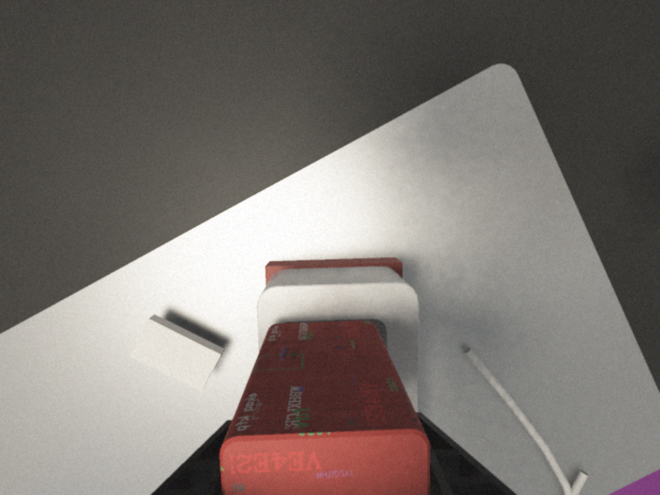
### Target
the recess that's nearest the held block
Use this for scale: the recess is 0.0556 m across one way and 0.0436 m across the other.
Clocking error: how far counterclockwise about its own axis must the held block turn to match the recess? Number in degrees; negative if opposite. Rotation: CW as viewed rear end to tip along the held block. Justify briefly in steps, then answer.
Across its tip, its midline runs from [270, 363] to [375, 359]
Matched to the recess, that would run from [270, 363] to [375, 359]
So it's rolled about 0°
So: 0
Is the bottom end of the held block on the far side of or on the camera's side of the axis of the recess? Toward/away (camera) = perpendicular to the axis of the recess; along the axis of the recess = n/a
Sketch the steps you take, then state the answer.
Tip at [323, 361], recess at [332, 362]
Gap along the axis ≈ 7.5 mm
Pushed straight in, it lands at [323, 355]
Its miss has a component of 7.4 px towards the camera
Scale that way ≈ 1.9 px/mm
Offset = 7.4 / 1.9 = 3.9 mm
So: camera's side
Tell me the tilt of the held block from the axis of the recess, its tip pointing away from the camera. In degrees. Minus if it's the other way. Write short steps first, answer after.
If it were straight, the held block would be seen about 24° from end-on
It's seen about 24° from end-on
Its rear end leans 24 - 24 = 0°
So: 0
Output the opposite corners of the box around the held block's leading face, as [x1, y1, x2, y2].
[268, 321, 375, 401]
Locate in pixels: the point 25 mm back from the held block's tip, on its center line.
[323, 387]
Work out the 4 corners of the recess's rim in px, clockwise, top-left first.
[275, 322], [386, 318], [387, 400], [278, 405]
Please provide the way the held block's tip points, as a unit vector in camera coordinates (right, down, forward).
[-0.03, -0.12, 0.99]
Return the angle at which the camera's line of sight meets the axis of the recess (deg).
24
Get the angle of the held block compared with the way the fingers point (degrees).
9
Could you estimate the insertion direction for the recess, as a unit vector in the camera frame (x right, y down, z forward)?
[-0.03, -0.12, 0.99]
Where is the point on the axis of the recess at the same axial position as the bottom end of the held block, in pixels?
[332, 368]
